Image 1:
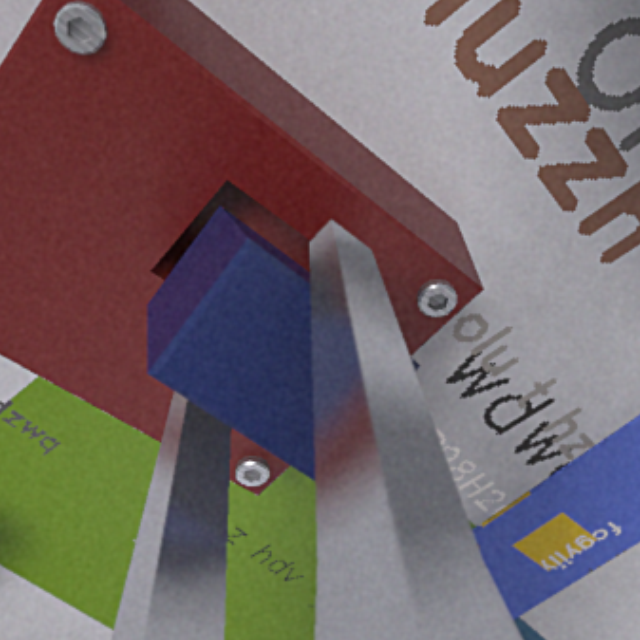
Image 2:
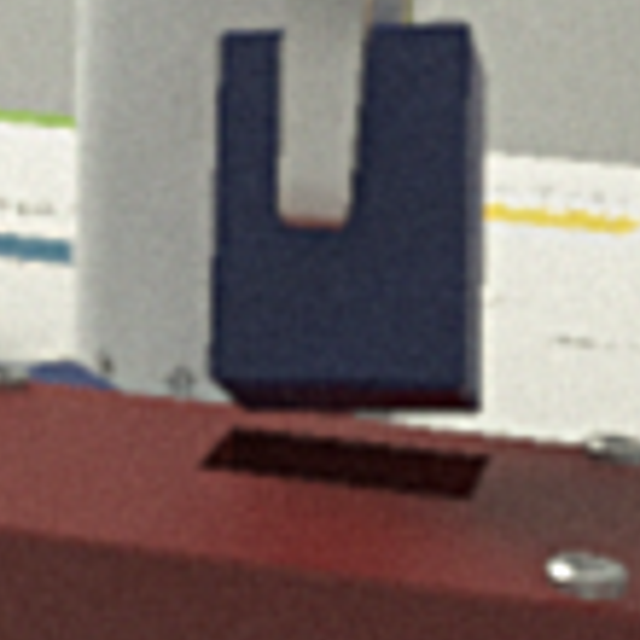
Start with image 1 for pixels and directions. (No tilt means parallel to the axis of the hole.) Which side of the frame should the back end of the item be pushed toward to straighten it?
Left
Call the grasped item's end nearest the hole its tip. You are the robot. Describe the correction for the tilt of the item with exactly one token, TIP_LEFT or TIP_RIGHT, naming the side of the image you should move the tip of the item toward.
TIP_RIGHT
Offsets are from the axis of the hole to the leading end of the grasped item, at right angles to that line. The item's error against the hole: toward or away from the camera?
Away
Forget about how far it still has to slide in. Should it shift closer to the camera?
Yes
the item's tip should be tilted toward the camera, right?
yes
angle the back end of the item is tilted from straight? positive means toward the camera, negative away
+20.5°
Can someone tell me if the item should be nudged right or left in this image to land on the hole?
It should be nudged right.
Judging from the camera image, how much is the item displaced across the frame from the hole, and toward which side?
1 mm toward the left
